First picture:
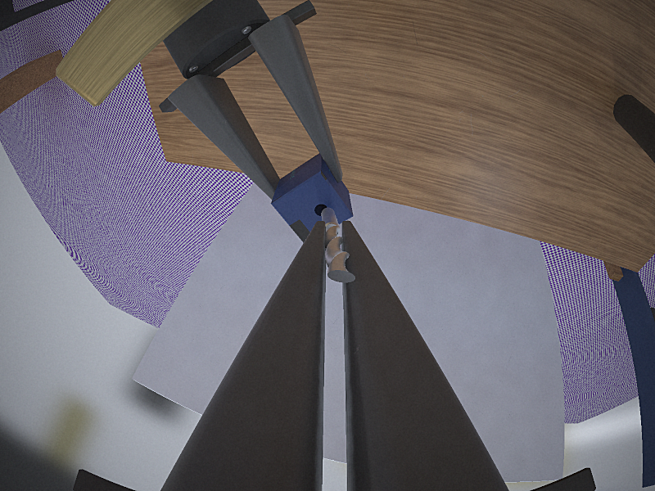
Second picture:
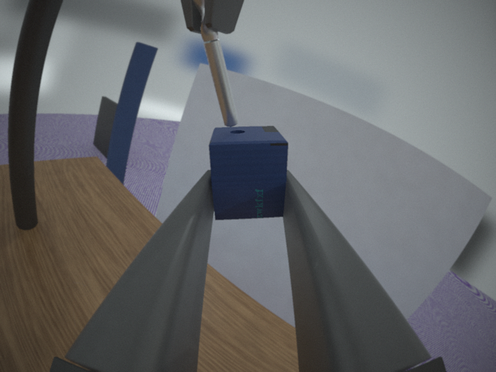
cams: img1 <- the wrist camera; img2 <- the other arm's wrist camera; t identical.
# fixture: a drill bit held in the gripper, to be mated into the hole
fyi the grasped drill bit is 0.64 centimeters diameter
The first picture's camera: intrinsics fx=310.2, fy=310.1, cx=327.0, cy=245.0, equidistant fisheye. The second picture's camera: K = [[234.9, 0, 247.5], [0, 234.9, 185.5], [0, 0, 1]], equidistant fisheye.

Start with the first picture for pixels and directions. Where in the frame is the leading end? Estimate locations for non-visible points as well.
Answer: (328, 213)
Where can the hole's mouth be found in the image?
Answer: (321, 210)
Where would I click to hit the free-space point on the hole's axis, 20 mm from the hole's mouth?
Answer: (320, 230)
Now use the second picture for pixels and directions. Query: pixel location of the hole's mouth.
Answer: (237, 131)
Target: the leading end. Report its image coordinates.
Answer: (231, 124)
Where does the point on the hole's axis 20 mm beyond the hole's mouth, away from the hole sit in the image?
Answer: (236, 86)
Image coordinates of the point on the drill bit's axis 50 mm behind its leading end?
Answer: (203, 10)
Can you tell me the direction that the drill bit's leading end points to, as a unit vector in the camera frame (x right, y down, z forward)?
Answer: [0.18, 0.74, 0.65]
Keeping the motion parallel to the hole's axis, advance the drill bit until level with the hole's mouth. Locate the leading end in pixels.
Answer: (231, 130)
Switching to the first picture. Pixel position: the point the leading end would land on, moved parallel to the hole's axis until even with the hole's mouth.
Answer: (327, 210)
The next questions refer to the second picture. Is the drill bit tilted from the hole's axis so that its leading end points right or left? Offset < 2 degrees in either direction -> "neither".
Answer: Right
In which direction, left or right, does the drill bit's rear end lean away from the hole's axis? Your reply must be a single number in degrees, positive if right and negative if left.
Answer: -11
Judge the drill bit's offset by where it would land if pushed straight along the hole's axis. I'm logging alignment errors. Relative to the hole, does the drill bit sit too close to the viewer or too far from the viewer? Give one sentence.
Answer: It sits too far from the viewer.
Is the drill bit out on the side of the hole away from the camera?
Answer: Yes
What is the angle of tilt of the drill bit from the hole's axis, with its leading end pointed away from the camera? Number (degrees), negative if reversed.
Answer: +14
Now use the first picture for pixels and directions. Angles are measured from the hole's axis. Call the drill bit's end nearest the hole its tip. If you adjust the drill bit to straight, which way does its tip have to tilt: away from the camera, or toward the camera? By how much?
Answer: Toward the camera, 18 degrees
